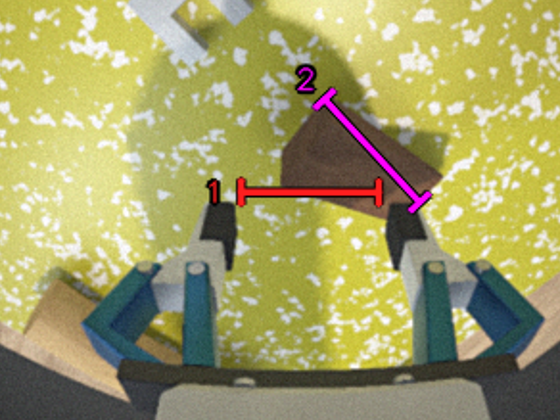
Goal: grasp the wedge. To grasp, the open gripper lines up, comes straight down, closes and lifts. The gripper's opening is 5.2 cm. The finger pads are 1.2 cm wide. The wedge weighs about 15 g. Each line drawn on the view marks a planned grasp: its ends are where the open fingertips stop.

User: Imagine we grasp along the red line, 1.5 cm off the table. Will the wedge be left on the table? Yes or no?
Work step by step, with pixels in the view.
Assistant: Open fingertips: (241, 191) and (378, 192)
Way in: clear.
The fingers overlap it by 0.8 cm from their tips.
They meet a corner or a slope.
That's too steep for friction to hold.
Answer: Yes
